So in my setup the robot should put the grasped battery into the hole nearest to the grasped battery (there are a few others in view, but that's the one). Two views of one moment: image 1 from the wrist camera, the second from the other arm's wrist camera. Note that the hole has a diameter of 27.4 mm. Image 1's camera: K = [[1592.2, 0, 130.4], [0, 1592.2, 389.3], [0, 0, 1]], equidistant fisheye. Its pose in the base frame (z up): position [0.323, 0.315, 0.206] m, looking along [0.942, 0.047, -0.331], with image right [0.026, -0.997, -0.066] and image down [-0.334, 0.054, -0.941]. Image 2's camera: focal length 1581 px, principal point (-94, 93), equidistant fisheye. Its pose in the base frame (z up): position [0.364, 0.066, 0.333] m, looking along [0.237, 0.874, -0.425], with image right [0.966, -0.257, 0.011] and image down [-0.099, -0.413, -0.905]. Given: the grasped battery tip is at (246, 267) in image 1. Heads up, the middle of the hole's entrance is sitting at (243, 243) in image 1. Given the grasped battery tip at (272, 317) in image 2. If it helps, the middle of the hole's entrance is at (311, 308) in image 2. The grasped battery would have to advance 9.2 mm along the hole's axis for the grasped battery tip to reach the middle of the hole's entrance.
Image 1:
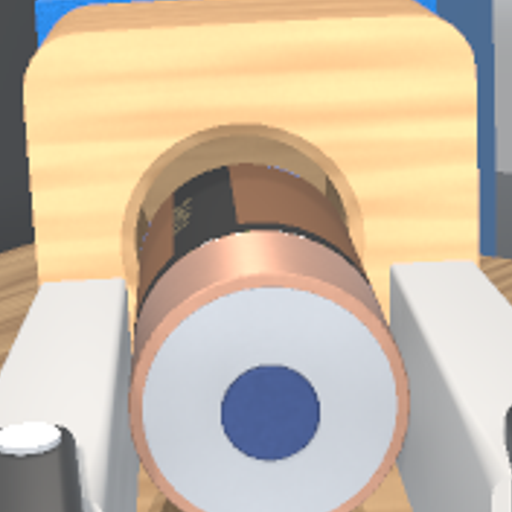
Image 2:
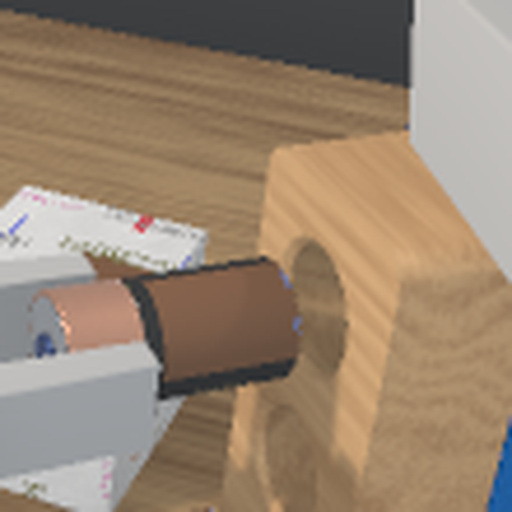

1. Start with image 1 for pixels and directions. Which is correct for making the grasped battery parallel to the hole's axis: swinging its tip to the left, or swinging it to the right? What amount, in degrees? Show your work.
Tip at (246, 267)
50 mm back along its center line: (270, 410)
If it were straight, that would be at (270, 410)
The difference has a component of 0.0 px to the left
At about 10.92 px/mm, that's 0.0 / 10.92 = 0.0 mm
Its rear end leans asin(0.0 / 50) = 0° that way
=> 0°
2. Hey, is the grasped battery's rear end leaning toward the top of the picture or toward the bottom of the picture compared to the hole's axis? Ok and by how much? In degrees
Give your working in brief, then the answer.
Tip at (246, 267)
50 mm back along its center line: (270, 410)
If it were straight, that would be at (270, 410)
The difference has a component of 0.0 px toward the top of the picture
At about 10.28 px/mm, that's 0.0 / 10.28 = 0.0 mm
Its rear end leans asin(0.0 / 50) = 0° that way
=> 0°
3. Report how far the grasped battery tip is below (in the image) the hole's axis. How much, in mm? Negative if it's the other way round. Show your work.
Tip at (246, 267), hole at (243, 243)
Gap along the axis ≈ 9.2 mm
Pushed straight in, it lands at (243, 248)
Its miss has a component of 4.8 px toward the bottom of the picture
Scale that way ≈ 7.64 px/mm
Offset = 4.8 / 7.64 = 0.6 mm
=> 0.6
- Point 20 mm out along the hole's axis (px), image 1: (250, 286)
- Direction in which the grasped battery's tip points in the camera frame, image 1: [0.03, -0.33, 0.94]
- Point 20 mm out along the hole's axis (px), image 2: (227, 322)
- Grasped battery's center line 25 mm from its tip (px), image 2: (164, 335)
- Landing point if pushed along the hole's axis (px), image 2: (311, 310)
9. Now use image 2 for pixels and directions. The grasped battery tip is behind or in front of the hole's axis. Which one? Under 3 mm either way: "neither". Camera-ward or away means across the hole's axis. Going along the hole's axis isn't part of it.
neither
